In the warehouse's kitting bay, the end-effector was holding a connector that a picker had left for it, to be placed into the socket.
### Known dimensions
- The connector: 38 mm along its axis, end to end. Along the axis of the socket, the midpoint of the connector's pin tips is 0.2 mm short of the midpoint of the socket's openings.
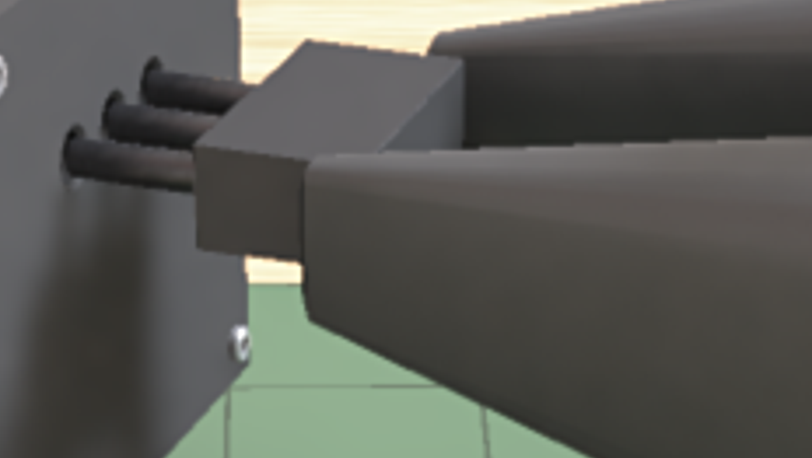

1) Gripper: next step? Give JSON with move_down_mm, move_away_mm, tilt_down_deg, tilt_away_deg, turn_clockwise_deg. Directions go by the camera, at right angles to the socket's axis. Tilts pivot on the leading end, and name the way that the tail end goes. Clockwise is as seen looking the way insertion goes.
{"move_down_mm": 0.1, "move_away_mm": 0.4, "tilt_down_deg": 0, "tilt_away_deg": 0, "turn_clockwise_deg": 0}
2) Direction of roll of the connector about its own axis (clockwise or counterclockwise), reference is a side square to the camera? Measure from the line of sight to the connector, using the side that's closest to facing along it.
Counterclockwise
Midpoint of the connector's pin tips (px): (113, 122)
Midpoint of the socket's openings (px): (113, 123)
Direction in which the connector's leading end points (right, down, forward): [-0.95, -0.18, 0.24]
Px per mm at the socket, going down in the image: 8.4
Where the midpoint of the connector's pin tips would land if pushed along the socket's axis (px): (112, 122)
